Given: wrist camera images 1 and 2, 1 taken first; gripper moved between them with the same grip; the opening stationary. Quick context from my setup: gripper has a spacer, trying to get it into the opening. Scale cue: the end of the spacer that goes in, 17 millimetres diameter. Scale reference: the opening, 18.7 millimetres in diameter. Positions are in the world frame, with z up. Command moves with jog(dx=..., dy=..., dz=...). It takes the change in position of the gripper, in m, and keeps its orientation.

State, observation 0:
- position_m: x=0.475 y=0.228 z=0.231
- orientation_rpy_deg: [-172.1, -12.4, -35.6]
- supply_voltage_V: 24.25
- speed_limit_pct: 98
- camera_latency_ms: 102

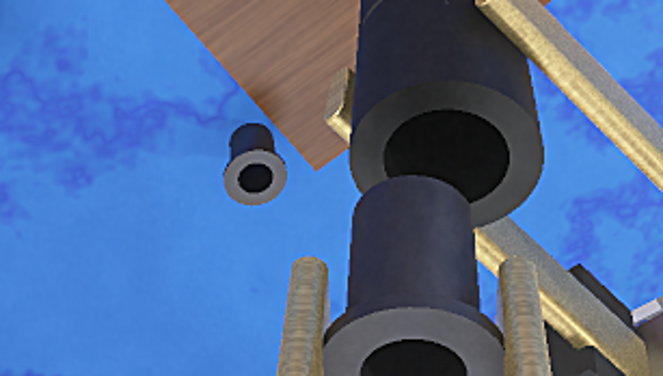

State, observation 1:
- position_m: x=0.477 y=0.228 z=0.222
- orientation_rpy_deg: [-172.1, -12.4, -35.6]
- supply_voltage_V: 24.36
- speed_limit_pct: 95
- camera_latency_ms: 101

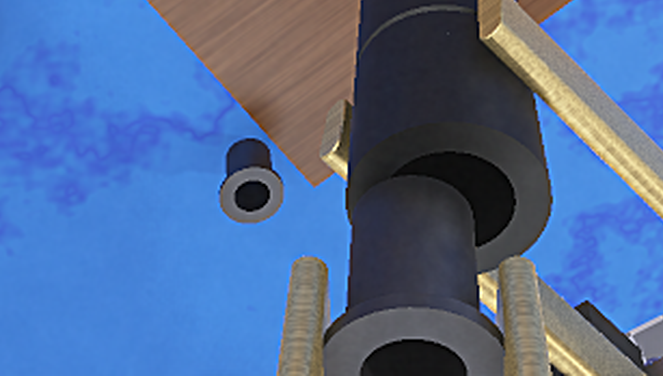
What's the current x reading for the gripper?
0.477 m
